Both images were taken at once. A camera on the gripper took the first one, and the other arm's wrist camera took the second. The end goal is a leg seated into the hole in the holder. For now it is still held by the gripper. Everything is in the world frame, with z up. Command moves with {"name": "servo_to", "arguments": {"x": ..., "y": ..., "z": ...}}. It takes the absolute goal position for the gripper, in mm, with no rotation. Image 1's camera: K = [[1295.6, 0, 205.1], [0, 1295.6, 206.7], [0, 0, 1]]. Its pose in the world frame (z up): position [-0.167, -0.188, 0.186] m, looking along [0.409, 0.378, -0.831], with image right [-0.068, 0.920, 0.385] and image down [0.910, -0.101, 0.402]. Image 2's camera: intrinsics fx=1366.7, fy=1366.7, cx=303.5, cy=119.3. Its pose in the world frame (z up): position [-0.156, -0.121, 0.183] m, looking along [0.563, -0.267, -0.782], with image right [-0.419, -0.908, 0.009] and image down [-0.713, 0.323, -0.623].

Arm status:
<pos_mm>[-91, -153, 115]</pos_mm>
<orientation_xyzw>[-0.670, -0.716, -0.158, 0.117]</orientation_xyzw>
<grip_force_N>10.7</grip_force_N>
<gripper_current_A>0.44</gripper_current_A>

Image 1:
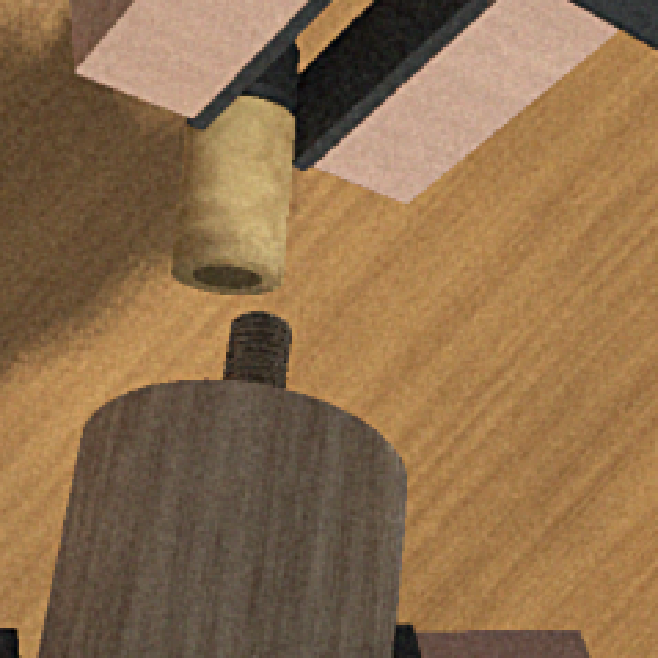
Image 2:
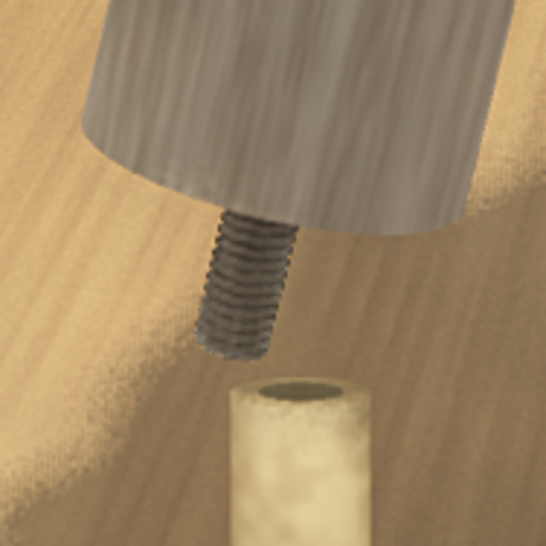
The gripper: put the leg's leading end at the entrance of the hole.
{"name": "servo_to", "arguments": {"x": -96, "y": -156, "z": 114}}
